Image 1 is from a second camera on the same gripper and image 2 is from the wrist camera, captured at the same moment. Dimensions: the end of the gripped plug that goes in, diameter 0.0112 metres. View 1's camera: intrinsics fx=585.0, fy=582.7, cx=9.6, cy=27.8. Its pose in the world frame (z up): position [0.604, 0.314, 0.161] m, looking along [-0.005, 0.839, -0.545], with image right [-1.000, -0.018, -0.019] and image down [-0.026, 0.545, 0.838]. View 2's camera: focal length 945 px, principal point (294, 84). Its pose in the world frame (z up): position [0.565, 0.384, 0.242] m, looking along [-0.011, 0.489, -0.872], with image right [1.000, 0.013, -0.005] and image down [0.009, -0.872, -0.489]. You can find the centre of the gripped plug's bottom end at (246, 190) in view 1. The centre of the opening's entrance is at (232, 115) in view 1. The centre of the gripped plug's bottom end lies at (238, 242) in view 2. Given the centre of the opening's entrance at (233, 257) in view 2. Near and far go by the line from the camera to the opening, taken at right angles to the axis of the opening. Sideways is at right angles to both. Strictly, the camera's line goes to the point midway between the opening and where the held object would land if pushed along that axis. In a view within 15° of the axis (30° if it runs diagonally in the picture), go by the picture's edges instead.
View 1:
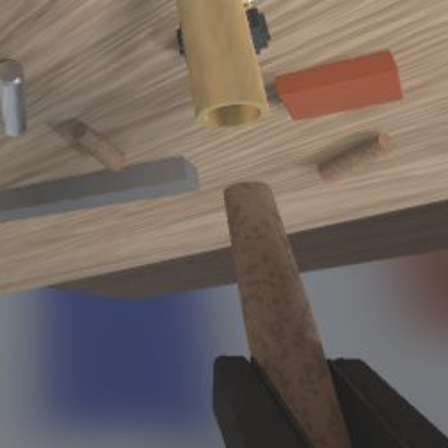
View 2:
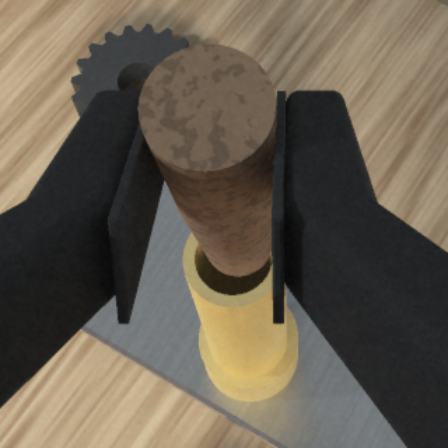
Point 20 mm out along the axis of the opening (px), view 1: (251, 208)
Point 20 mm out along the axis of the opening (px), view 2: (224, 206)
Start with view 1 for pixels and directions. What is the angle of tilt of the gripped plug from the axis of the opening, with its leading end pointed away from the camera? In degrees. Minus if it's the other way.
5
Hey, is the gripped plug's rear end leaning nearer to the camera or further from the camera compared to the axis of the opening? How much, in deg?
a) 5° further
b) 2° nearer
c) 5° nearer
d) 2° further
c
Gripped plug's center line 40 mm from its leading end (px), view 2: (212, 130)
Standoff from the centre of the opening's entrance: 18 mm
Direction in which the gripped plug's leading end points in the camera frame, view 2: [0.01, 0.41, 0.91]
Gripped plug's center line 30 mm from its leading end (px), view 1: (289, 366)
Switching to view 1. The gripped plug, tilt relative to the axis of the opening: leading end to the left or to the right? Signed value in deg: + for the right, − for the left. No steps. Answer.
-2
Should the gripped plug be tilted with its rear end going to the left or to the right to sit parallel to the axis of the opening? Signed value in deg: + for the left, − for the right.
2
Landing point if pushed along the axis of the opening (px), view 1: (229, 107)
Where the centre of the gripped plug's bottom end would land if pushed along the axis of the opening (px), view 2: (245, 284)
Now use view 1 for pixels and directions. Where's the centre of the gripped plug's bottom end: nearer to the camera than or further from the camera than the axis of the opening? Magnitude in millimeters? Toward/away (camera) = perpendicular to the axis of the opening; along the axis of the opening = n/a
Nearer, 5 mm
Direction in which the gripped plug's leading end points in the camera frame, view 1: [0.02, -0.79, 0.62]
